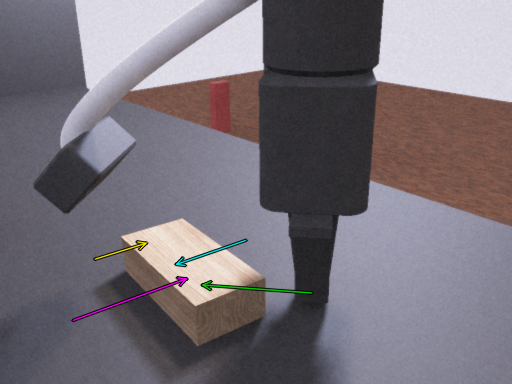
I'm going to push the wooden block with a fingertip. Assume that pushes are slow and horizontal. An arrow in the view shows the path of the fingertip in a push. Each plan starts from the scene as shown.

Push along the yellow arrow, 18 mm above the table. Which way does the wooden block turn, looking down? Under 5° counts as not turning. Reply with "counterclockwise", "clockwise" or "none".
clockwise

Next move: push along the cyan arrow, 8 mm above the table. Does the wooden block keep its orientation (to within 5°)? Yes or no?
No
